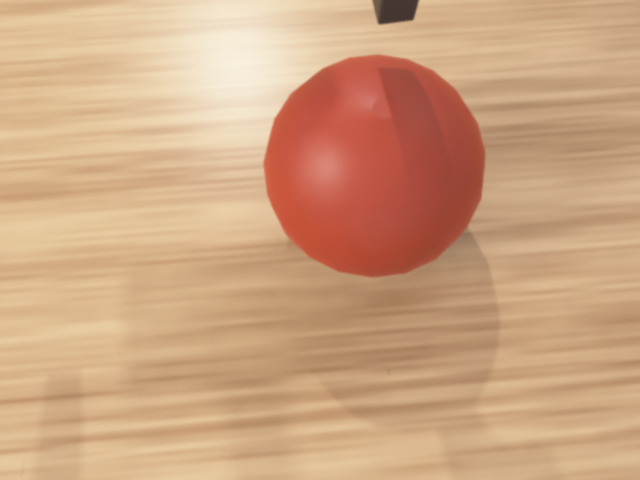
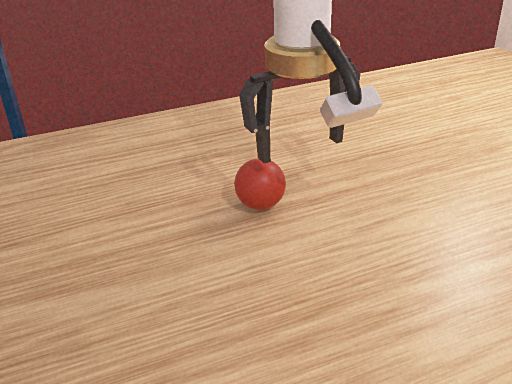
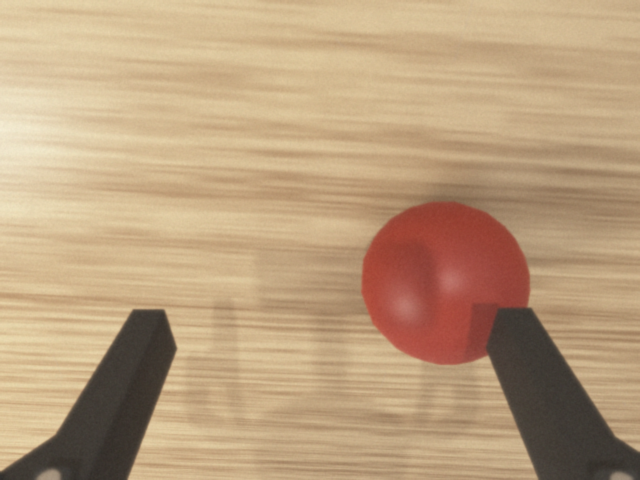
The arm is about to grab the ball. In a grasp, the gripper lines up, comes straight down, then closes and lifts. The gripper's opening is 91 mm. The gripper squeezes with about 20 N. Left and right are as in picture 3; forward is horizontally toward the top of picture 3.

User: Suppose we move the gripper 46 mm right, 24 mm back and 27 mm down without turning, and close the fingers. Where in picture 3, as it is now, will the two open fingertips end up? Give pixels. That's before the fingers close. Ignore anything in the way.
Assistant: (330, 322) and (578, 321)

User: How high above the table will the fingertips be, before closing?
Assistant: 53 mm

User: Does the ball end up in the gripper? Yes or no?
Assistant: No

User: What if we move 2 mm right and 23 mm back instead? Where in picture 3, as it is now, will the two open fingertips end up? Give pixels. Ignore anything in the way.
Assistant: (192, 380) and (480, 380)

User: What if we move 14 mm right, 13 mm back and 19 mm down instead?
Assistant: (237, 314) and (506, 313)

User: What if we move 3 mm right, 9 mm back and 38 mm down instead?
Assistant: (216, 270) and (460, 268)

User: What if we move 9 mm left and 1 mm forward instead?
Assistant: (140, 328) and (460, 327)
